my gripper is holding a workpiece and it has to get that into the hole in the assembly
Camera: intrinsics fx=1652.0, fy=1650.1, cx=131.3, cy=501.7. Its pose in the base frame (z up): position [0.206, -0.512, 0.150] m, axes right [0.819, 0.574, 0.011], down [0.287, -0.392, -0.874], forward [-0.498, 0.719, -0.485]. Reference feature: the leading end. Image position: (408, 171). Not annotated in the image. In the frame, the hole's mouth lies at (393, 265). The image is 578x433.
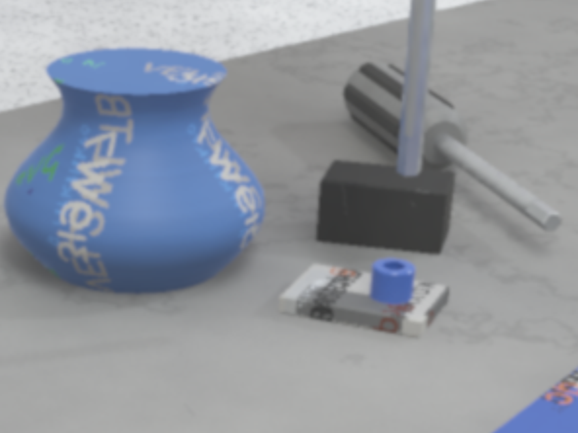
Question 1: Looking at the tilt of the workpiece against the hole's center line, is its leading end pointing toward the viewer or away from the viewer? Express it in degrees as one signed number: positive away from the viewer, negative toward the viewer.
9.5
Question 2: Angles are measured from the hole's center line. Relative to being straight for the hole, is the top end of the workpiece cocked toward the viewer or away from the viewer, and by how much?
Toward the viewer, 9.5°
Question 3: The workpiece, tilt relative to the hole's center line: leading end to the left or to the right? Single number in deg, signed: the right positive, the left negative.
0.5
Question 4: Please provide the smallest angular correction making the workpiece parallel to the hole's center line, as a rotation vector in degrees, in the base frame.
[-9, -4, 0]
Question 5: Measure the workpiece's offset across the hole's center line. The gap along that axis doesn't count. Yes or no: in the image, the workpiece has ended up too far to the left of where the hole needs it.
No
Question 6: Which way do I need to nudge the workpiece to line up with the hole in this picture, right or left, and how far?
Left, 1 mm
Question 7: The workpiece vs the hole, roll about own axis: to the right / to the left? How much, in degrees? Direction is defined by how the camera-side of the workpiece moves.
Can't tell exactly from this view: somewhere between 33.0 degrees left and 5.0 degrees right. A closer look or another angle would help.
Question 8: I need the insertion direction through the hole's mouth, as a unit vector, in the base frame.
[0.00, 0.00, -1.00]
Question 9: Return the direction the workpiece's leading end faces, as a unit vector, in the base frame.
[-0.06, 0.15, -0.99]
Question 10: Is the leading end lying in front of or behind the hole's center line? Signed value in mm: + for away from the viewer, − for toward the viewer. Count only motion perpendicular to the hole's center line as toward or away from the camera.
-2
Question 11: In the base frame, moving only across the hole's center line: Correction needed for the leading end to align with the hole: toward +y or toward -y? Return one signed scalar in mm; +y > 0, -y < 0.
1
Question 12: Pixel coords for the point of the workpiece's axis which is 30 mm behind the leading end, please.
(419, 44)
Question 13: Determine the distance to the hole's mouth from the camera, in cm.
39.4 cm
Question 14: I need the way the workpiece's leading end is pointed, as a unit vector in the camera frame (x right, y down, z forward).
[0.03, 0.78, 0.62]
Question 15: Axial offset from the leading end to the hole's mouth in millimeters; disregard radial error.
23 mm
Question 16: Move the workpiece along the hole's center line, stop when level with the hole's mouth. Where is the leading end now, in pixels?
(399, 269)
